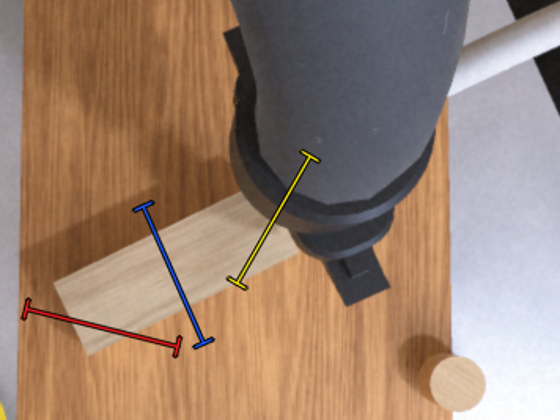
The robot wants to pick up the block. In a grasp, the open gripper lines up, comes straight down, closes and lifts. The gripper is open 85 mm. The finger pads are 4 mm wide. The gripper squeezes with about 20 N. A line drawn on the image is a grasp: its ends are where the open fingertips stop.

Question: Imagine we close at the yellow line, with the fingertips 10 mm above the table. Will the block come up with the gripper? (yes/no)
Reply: no
